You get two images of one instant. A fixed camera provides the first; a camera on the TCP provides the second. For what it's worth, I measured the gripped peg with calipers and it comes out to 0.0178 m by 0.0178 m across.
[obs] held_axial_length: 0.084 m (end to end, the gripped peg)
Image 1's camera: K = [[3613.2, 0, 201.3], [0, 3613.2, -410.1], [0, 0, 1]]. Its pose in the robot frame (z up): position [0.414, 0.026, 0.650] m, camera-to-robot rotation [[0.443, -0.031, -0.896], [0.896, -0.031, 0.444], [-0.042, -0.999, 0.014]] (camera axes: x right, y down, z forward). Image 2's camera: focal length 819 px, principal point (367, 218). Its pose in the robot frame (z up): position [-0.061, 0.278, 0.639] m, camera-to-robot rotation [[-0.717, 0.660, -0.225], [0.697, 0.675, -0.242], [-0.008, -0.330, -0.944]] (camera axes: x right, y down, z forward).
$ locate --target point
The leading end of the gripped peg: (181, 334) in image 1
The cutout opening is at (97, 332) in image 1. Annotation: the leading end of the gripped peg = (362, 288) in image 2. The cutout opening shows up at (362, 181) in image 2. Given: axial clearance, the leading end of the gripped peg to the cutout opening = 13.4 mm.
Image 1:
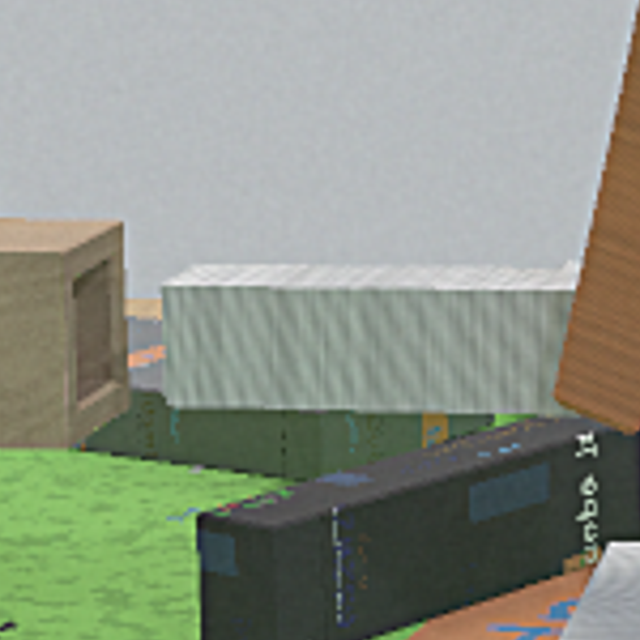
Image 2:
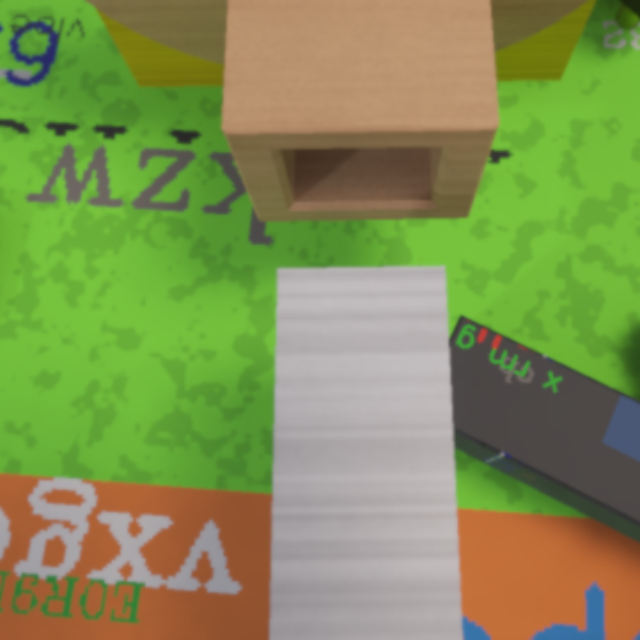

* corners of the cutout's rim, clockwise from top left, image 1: (74, 282), (113, 260), (118, 380), (79, 405)
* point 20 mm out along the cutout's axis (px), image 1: (223, 334)
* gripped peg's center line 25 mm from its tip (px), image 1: (342, 336)
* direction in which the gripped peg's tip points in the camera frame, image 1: [-0.96, 0.04, 0.29]
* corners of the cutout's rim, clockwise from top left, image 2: (279, 152), (443, 149), (432, 206), (294, 208)
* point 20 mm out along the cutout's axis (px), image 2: (364, 345)
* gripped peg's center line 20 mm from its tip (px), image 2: (364, 467)
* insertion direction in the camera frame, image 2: [-0.01, -0.94, 0.33]
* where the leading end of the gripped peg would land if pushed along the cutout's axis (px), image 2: (361, 181)
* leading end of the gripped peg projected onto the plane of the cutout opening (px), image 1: (96, 332)
